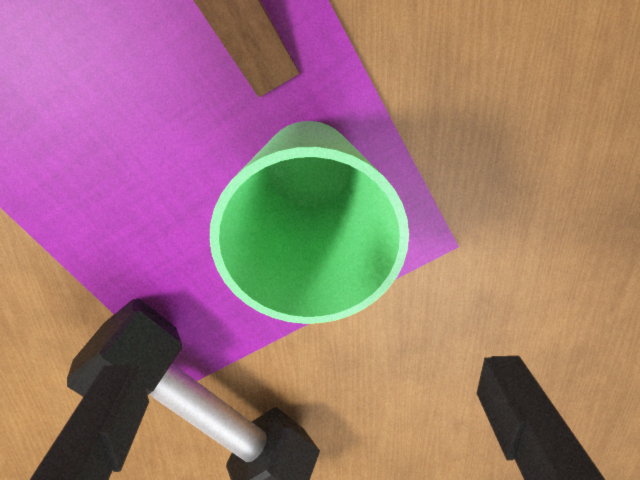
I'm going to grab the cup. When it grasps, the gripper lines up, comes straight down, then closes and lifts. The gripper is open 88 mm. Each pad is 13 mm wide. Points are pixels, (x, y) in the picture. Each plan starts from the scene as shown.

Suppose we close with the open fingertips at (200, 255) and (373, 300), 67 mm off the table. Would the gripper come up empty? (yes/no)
yes

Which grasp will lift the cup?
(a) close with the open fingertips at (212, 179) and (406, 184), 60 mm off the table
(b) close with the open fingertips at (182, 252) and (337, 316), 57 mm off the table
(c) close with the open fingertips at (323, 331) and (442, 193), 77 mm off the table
(a)

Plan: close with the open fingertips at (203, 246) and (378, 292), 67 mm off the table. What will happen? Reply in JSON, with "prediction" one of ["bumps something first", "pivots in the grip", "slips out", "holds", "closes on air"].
{"prediction": "slips out"}
